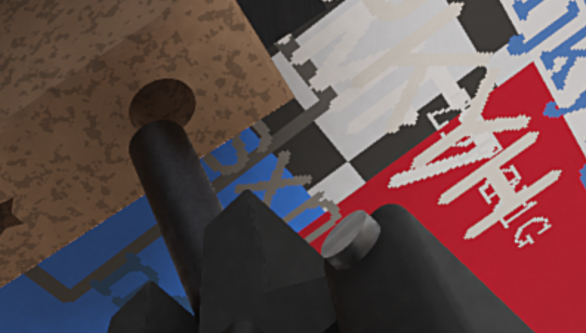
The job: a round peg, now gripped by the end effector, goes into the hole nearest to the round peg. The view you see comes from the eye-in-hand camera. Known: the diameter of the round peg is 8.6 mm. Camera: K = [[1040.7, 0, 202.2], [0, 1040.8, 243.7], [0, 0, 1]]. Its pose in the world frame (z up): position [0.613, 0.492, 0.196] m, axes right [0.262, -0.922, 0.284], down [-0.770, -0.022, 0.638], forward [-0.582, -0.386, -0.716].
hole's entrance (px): (162, 108)
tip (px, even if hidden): (156, 142)
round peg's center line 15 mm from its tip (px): (186, 207)
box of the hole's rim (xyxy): [128, 78, 195, 137]
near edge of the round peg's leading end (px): (148, 124)
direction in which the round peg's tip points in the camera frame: [-0.28, -0.64, 0.72]
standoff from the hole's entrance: 5.0 mm
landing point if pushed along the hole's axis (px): (148, 122)
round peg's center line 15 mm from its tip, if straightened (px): (186, 207)
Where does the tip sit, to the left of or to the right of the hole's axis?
left
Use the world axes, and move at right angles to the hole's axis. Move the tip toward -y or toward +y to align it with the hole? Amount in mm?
-y, 1.6 mm
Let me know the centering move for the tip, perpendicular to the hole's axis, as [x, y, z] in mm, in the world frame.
[2.5, -1.6, 0.0]
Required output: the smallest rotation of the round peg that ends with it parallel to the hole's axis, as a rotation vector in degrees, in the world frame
[0, 0, 0]
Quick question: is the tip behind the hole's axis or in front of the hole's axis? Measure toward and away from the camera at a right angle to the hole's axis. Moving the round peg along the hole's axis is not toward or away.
behind
